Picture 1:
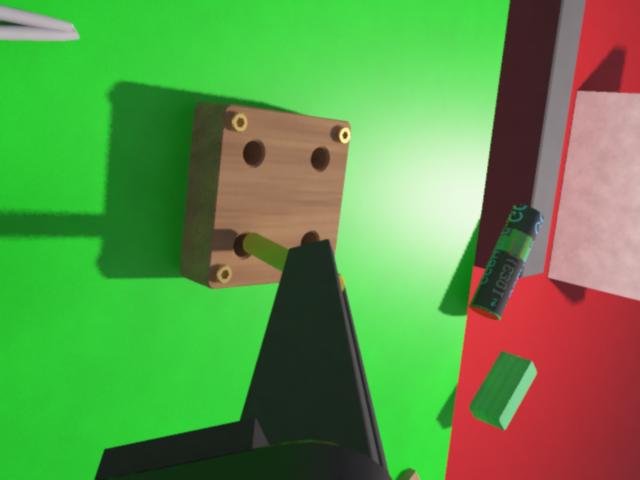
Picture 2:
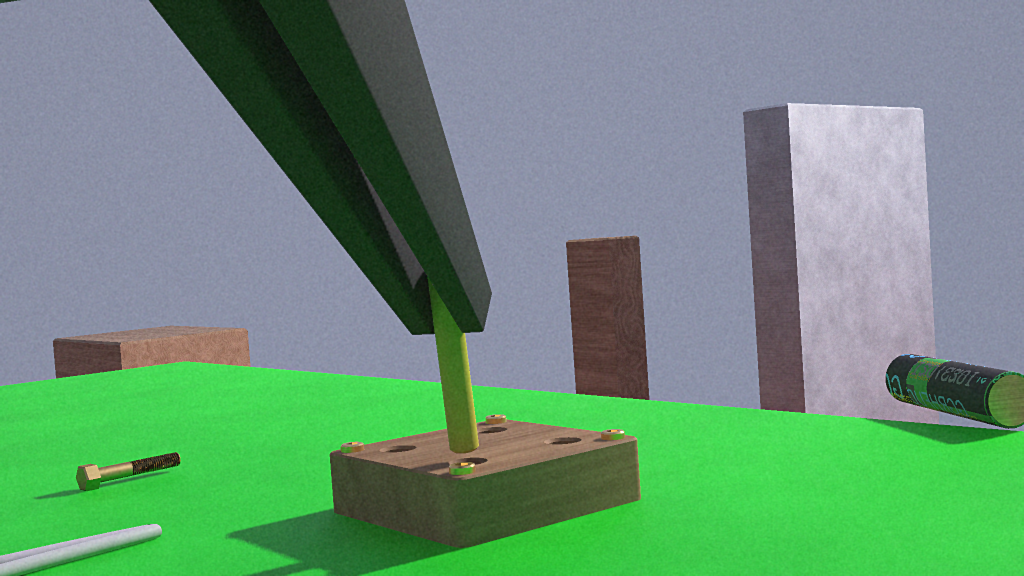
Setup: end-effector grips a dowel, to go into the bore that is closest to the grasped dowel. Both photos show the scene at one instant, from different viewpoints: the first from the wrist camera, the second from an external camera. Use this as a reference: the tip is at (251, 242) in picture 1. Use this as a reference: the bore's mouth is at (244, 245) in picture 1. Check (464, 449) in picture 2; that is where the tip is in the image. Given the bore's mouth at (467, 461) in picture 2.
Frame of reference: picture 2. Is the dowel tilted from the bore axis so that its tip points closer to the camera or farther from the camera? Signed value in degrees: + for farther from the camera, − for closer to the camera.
8

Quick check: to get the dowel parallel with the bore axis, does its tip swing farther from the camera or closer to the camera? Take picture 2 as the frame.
Closer

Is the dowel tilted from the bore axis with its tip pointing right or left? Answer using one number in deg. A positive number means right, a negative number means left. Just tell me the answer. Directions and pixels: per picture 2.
3

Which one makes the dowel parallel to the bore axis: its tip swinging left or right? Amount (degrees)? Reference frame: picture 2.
3° left

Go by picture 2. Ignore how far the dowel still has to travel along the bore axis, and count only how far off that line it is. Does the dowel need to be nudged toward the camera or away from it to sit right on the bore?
Toward it

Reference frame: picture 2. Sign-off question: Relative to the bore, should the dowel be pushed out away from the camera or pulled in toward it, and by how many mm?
In toward the camera, 2 mm
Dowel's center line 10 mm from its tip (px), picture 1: (266, 250)
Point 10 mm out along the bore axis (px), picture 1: (262, 251)
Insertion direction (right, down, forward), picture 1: [-0.70, -0.20, 0.69]
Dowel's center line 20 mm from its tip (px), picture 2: (455, 373)
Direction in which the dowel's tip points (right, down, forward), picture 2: [0.11, 0.98, 0.18]
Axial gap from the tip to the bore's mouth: 3 mm
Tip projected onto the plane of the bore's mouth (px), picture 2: (465, 460)
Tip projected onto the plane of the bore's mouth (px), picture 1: (246, 240)
